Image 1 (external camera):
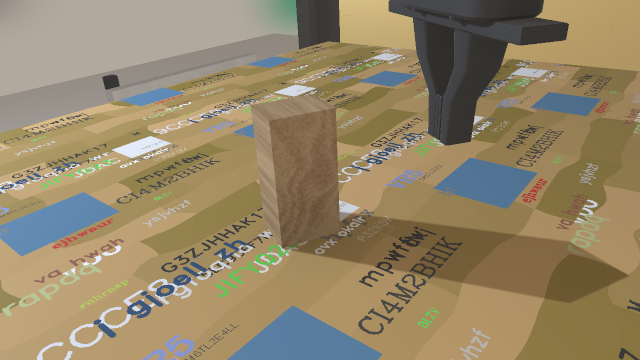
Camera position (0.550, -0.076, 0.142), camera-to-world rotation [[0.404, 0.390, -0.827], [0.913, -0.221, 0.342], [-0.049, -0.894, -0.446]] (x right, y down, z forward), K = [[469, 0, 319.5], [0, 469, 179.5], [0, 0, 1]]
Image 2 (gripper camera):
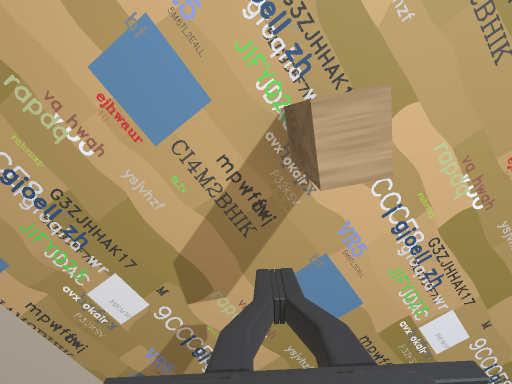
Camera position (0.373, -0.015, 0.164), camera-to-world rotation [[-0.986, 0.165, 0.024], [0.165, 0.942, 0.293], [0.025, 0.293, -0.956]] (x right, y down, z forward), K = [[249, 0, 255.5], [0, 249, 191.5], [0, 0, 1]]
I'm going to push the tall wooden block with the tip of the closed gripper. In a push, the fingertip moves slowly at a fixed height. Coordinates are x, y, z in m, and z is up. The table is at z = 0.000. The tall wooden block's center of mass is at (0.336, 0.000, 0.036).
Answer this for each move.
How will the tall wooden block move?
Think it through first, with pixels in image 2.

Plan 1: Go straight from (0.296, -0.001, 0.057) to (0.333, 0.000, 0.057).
Center of mass: (325, 133)
Path: (434, 119) to (347, 135)
The push is 0.057 m up, and the edge of the base is 0.014 m past the center of mass.
Tipping takes table friction over about 0.2, and most tables have more.
Answer: It starts to tip over.
